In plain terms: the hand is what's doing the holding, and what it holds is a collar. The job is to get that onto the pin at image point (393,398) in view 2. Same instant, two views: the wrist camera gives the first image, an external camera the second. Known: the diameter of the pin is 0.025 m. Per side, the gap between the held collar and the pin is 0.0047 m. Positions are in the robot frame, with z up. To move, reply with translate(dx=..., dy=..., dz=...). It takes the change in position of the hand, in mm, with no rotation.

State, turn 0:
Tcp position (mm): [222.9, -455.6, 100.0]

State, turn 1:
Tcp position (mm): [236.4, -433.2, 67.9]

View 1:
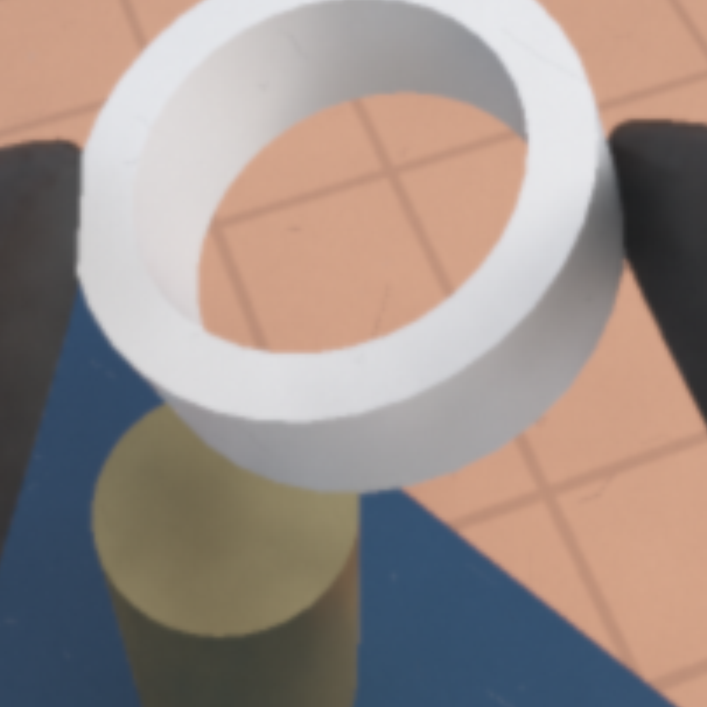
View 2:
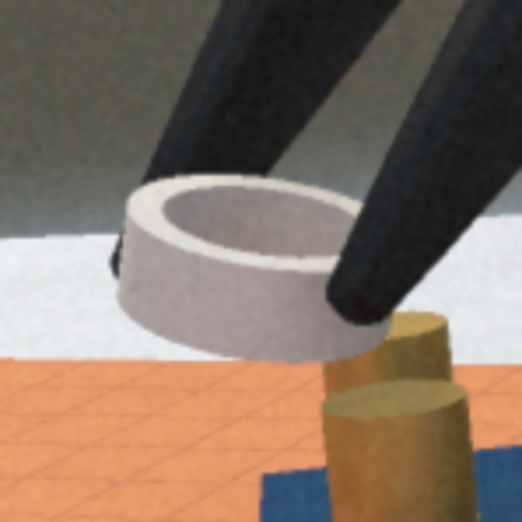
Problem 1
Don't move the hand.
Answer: translate(dx=0.0, dy=0.0, dz=0.0)
